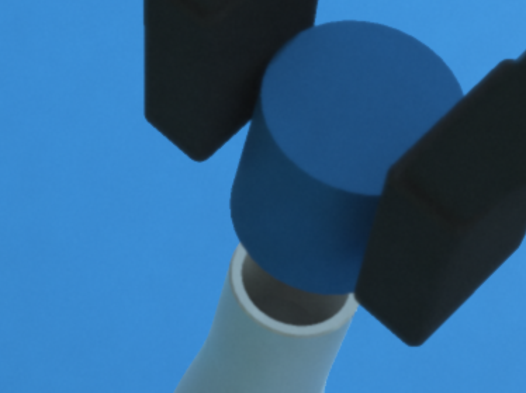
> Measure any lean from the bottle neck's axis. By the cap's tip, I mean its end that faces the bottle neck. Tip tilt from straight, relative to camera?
2° away from the camera.

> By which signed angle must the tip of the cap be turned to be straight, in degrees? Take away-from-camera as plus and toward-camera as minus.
-2°

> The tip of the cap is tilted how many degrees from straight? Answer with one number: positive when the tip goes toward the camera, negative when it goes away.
-2°
